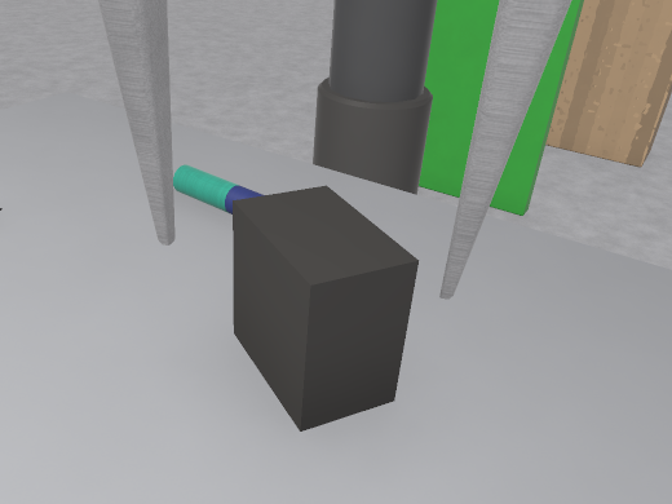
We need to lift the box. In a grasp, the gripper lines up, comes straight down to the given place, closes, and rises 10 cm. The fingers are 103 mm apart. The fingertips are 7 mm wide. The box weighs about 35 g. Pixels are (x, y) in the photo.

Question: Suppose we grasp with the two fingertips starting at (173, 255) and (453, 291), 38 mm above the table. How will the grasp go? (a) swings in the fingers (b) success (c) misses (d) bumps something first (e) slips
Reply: b
